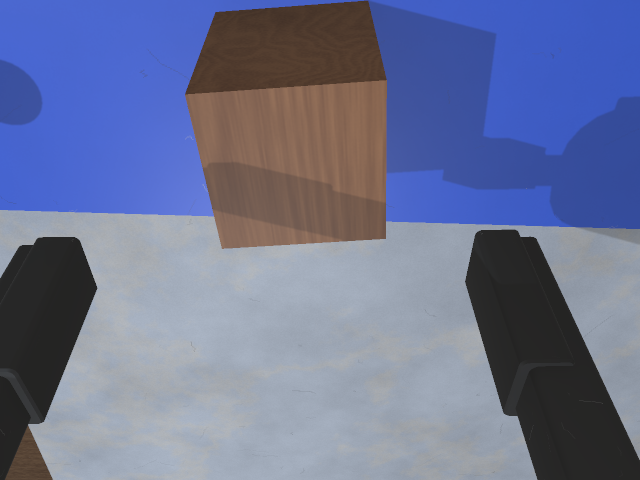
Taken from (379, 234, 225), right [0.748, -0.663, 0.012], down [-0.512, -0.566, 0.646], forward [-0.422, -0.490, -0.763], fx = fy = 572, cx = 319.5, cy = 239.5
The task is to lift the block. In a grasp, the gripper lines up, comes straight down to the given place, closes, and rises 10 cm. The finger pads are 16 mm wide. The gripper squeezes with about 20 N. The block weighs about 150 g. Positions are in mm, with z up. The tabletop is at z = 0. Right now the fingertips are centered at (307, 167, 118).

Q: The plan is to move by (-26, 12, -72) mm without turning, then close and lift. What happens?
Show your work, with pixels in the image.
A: Open fingertips: (77, 145) and (346, 140)
Their height above the table: 46 mm
Way in: a finger hits the block at (351, 198).
Answer: A finger hits the block on the way in.
